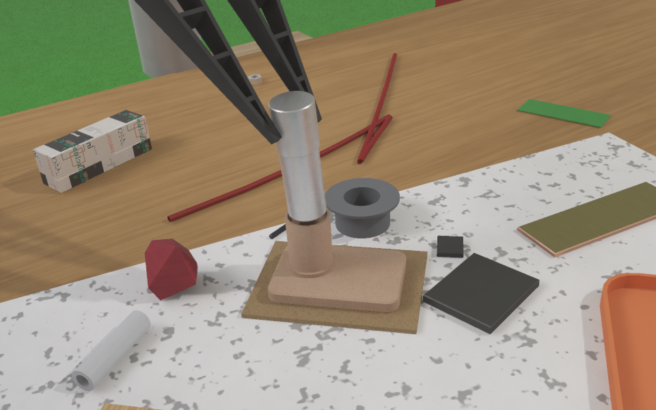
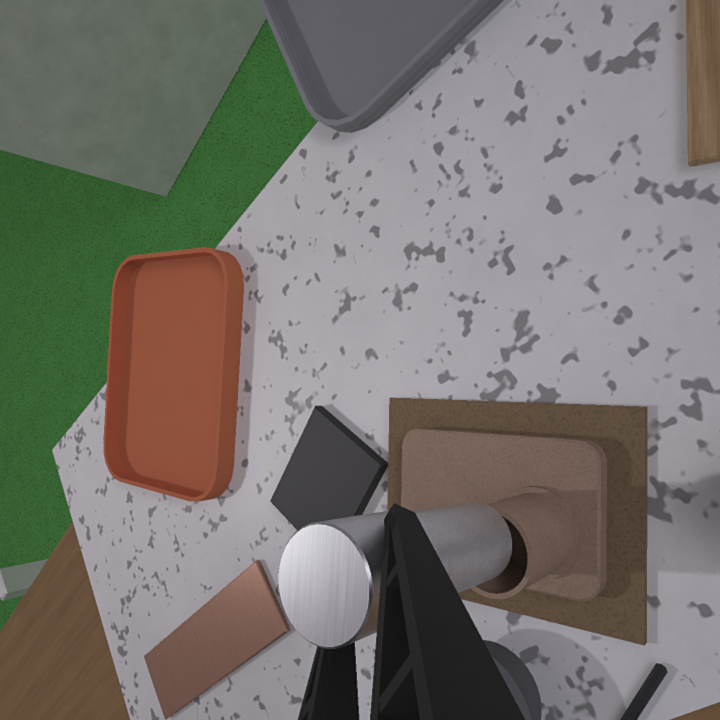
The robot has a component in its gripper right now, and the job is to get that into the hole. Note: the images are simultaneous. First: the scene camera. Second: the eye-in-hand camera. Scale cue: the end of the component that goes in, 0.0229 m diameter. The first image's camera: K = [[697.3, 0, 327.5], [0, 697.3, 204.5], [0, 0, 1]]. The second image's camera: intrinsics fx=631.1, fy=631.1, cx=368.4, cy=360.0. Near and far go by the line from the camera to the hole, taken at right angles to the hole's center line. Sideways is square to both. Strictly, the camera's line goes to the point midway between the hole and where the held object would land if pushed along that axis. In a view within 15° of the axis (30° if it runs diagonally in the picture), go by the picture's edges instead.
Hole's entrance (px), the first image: [307, 214]
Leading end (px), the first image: [307, 212]
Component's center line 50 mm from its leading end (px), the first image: [297, 139]
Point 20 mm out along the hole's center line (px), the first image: [304, 185]
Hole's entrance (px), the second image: [489, 552]
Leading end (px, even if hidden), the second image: [478, 539]
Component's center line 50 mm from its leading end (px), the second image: [385, 566]
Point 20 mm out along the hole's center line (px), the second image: [456, 566]
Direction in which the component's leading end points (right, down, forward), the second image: [0.58, 0.10, 0.81]
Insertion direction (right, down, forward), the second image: [0.61, 0.04, 0.79]
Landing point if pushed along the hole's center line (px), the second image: [485, 537]
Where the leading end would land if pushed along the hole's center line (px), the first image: [308, 218]
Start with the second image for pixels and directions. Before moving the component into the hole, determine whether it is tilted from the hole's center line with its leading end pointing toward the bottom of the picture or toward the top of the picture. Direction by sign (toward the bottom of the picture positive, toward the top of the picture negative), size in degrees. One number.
2
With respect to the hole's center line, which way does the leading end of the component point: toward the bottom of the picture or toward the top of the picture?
Down
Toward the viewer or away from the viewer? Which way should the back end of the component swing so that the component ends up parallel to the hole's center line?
Away
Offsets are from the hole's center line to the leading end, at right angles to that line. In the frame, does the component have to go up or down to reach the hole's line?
It has to go down in the frame.
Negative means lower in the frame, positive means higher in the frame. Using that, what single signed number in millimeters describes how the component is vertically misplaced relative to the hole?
+4.5 mm
